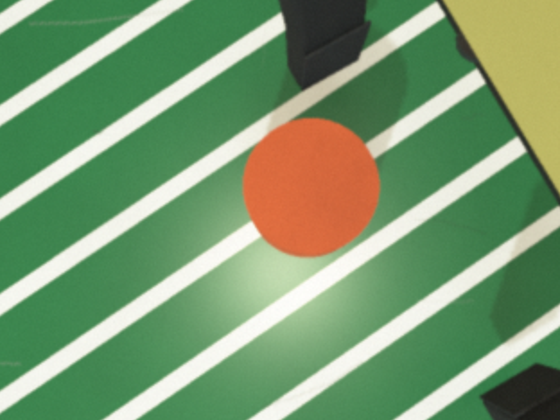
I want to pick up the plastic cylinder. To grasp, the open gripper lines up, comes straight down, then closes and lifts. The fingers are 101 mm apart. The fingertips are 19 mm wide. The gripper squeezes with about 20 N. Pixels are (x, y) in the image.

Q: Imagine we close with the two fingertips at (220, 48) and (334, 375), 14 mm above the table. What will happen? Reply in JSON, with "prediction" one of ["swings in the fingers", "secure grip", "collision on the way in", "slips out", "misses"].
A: {"prediction": "secure grip"}
